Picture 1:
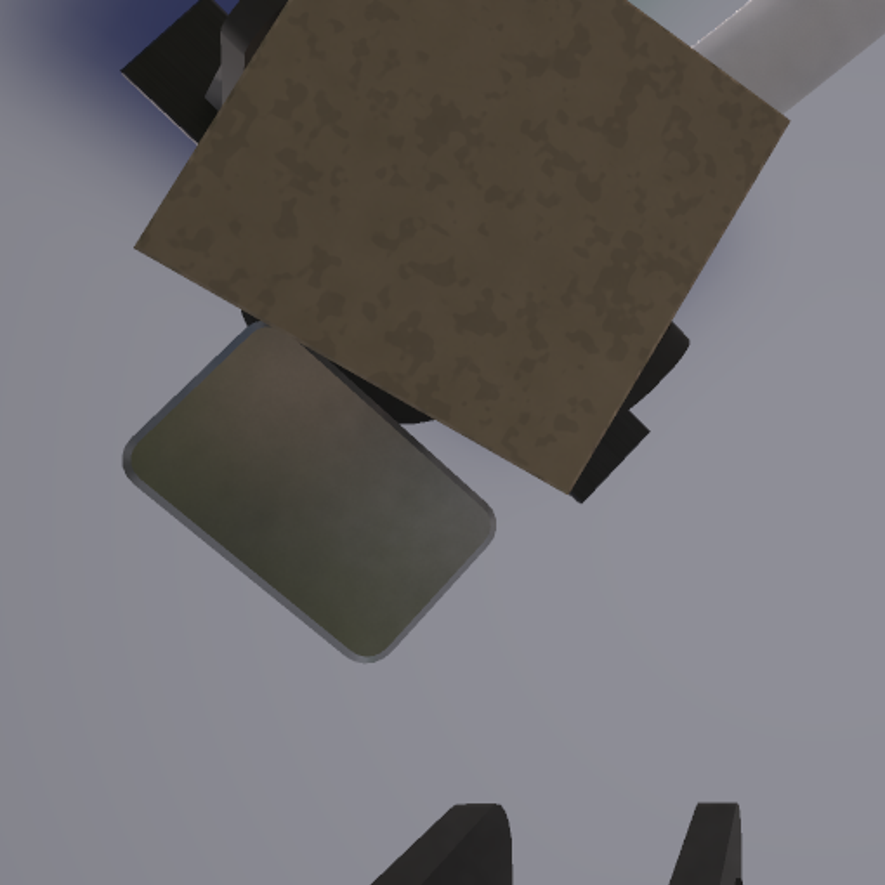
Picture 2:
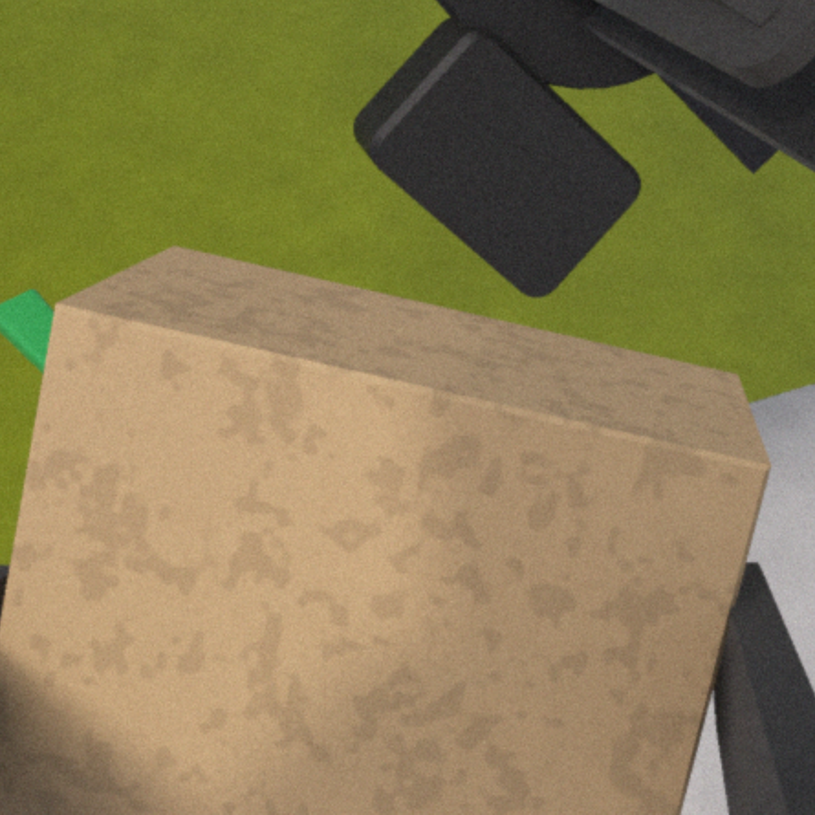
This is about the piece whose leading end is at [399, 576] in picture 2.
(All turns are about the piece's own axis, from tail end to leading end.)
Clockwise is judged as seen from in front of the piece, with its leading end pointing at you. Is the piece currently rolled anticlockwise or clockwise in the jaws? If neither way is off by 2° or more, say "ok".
anticlockwise
